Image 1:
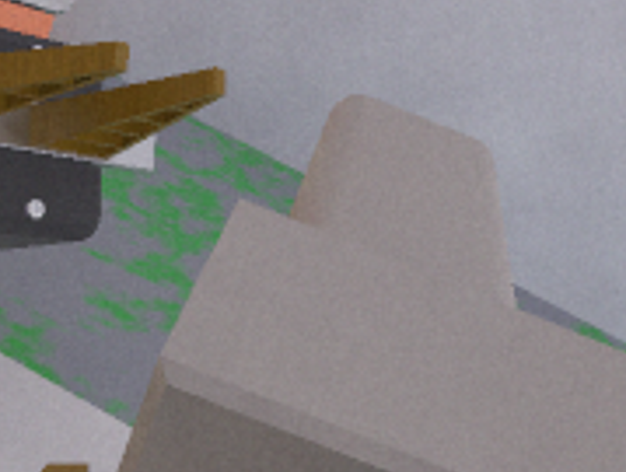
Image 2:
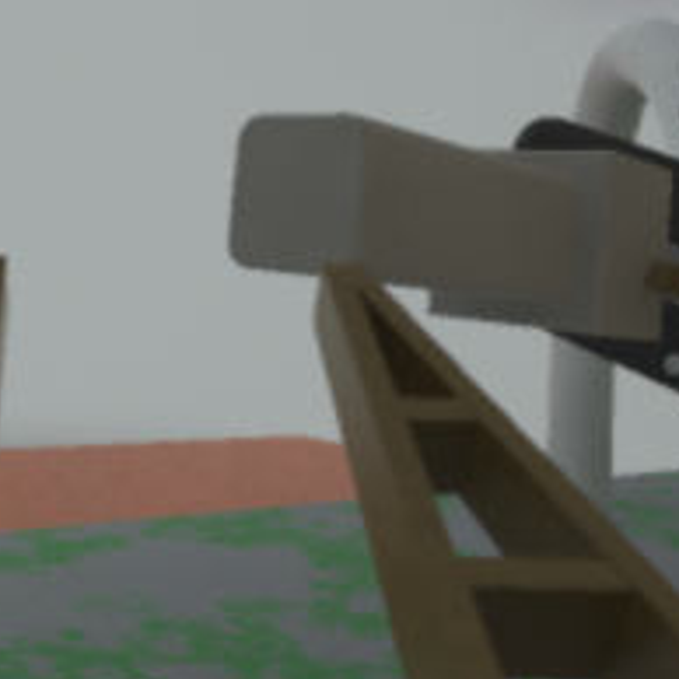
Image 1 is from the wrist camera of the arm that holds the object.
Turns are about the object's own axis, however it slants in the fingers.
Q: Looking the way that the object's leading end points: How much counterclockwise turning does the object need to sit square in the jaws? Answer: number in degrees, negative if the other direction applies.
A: 19
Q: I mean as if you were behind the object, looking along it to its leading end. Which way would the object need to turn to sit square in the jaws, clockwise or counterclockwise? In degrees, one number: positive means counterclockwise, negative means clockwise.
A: 19
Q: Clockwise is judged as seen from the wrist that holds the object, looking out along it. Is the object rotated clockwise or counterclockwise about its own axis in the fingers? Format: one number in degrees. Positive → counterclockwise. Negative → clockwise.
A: -19
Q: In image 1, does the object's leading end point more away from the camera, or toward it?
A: Away
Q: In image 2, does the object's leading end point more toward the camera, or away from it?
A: Toward
